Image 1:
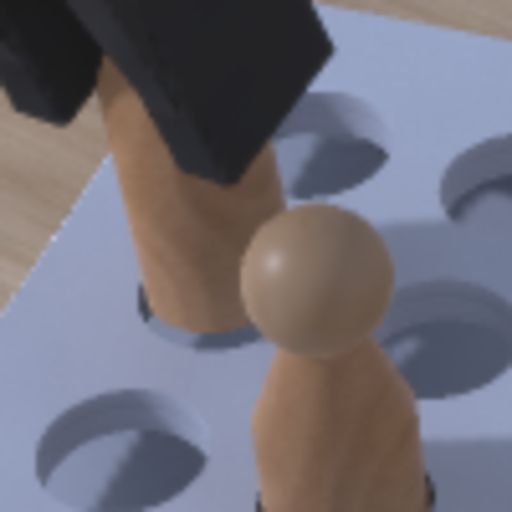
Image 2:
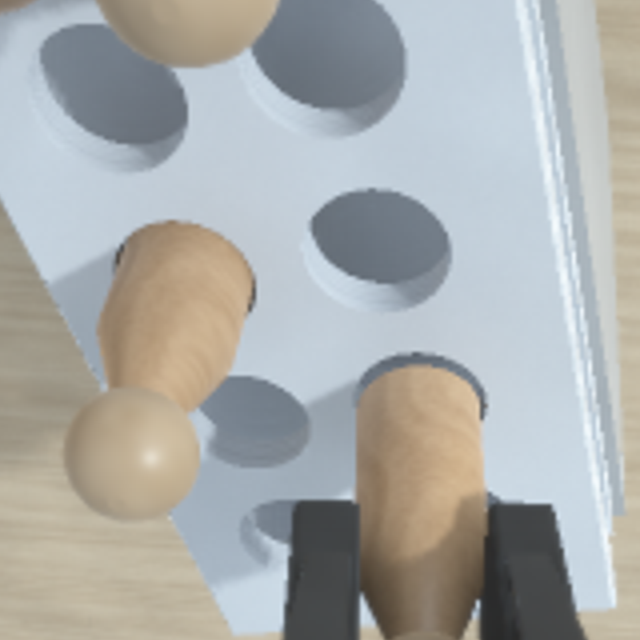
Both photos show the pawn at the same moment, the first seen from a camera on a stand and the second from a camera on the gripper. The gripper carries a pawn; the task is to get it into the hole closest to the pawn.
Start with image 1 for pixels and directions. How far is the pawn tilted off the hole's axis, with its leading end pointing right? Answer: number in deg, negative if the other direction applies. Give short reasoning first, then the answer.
Leading end at (224,284)
10 mm back along its center line: (205,203)
If it were straight, that would be at (212,206)
The difference has a component of 7.1 px left
At about 10.71 px/mm, that's 7.1 / 10.71 = 0.7 mm
Its rear end leans asin(0.7 / 10) = 4° that way, so its leading end points right
Final answer: 4
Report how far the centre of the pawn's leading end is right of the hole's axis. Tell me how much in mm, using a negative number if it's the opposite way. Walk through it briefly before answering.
Leading end at (224,284), hole at (221,291)
Gap along the axis ≈ 0.7 mm
Pushed straight in, it lands at (224,290)
Its miss has a component of 3.6 px right
Scale that way ≈ 10.56 px/mm
Offset = 3.6 / 10.56 = 0.3 mm
Final answer: 0.3
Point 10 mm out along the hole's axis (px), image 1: (210,213)
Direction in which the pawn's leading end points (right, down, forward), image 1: [0.13, 0.83, 0.55]
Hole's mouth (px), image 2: (420,404)
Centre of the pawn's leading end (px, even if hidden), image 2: (418,409)
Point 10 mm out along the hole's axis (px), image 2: (413,463)
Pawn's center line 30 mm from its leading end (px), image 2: (422,607)
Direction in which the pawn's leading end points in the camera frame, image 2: [0.01, -0.76, 0.64]
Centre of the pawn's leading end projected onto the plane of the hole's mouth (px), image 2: (418,405)
